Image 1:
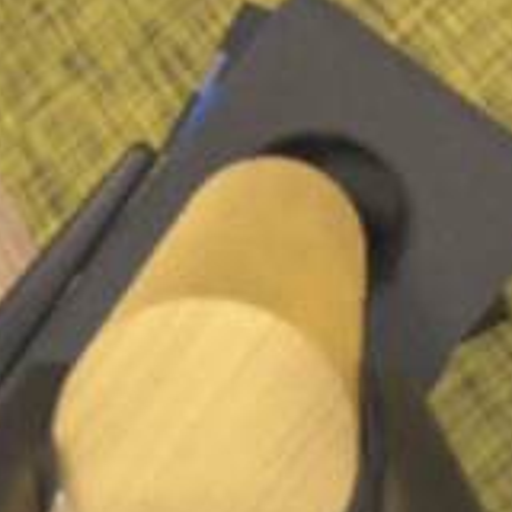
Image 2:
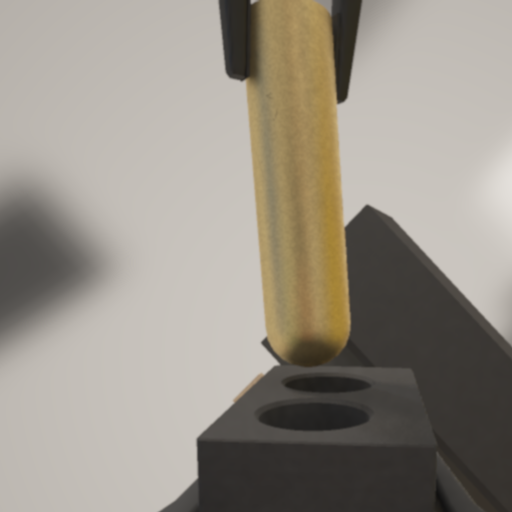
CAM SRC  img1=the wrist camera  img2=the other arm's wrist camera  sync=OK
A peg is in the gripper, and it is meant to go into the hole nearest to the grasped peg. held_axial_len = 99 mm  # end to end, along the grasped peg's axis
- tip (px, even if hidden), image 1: [275, 234]
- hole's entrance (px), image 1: [317, 227]
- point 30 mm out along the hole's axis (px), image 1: [317, 287]
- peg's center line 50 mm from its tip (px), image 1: [249, 314]
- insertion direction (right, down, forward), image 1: [0.02, -0.16, 0.99]
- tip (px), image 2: [311, 366]
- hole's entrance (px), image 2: [328, 381]
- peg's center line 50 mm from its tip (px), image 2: [299, 198]
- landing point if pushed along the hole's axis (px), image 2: [310, 383]
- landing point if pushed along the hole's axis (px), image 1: [276, 224]
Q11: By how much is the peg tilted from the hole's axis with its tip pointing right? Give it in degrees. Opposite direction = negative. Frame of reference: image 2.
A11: 4.2
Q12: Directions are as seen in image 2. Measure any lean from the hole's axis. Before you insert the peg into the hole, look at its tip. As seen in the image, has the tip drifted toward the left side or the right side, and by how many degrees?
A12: The right side, 4.2 degrees
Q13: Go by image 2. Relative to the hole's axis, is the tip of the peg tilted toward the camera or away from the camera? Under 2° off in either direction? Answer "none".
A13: toward
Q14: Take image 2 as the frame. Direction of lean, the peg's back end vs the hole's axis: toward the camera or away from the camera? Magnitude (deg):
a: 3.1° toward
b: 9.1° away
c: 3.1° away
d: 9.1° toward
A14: c
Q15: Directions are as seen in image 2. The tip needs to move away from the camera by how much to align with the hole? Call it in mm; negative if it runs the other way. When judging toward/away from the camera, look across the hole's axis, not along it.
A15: 2.6
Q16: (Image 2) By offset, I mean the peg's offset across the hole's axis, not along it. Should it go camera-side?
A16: No.
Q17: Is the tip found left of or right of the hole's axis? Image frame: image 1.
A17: left
